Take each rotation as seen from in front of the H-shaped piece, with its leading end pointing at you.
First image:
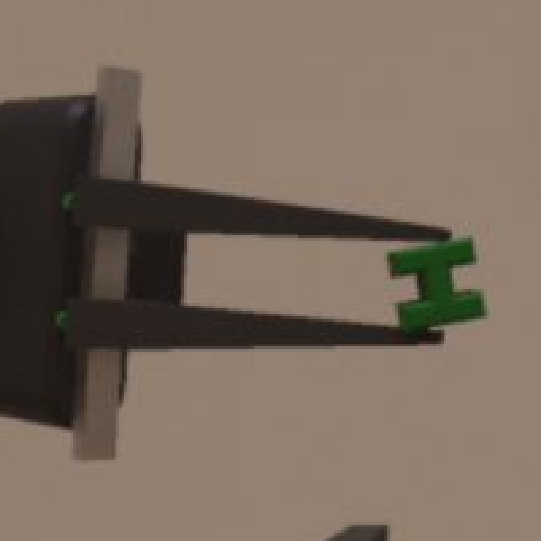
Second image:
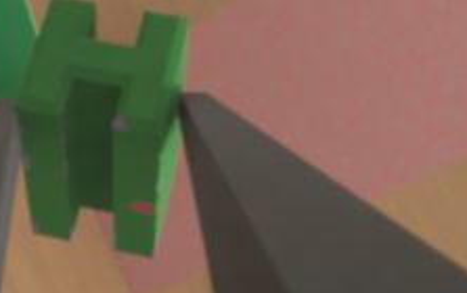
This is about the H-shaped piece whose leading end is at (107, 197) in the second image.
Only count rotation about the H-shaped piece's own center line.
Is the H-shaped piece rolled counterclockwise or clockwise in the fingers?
counterclockwise

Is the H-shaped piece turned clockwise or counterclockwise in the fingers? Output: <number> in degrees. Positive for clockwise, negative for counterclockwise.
-15
